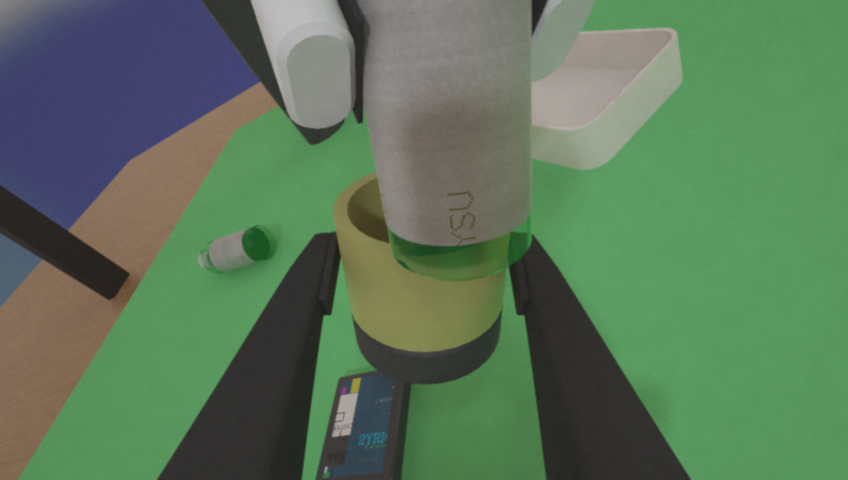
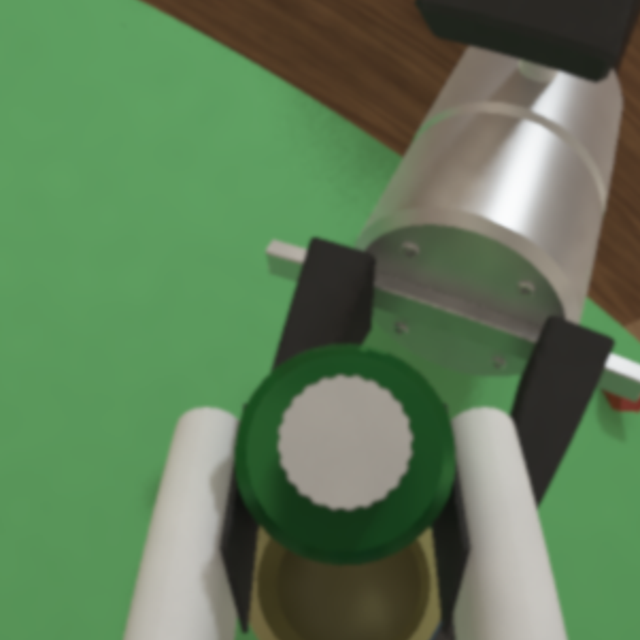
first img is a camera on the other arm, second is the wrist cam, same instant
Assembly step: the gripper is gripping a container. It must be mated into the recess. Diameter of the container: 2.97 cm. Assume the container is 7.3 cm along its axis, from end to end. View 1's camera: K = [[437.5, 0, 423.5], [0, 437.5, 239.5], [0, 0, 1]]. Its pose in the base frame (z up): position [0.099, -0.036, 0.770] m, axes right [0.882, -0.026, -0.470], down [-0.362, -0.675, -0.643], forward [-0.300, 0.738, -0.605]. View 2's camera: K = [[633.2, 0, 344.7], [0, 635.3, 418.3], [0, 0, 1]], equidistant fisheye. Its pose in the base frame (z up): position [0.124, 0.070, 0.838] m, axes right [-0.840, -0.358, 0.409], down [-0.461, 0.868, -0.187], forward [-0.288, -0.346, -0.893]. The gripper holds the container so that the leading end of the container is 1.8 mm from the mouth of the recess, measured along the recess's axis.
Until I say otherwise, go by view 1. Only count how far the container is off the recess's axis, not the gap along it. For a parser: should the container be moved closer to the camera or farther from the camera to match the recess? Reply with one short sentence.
It should be moved farther from the camera.
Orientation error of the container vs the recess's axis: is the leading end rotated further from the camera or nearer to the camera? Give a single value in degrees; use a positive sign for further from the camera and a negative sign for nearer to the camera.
-5
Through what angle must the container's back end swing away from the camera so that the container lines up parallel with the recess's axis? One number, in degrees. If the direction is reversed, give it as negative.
-5
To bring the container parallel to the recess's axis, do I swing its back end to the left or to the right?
Right
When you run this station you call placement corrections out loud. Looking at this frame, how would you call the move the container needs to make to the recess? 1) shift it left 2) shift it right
1
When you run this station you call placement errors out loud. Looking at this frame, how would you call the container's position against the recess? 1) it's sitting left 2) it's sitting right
2
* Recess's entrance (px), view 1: [422, 201]
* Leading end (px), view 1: [460, 246]
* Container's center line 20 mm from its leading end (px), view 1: [452, 158]
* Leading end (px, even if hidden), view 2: [345, 476]
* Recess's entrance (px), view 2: [343, 583]
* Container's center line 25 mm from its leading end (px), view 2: [345, 469]
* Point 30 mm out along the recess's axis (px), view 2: [334, 582]
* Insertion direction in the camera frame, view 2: [0.05, 0.26, 0.96]
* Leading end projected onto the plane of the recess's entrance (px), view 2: [345, 478]
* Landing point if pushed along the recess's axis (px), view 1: [460, 253]
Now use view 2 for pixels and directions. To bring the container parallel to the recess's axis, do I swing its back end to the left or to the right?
Left
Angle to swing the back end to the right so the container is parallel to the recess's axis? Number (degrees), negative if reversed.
-3
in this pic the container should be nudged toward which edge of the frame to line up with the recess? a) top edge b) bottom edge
b
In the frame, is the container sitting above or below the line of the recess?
Above
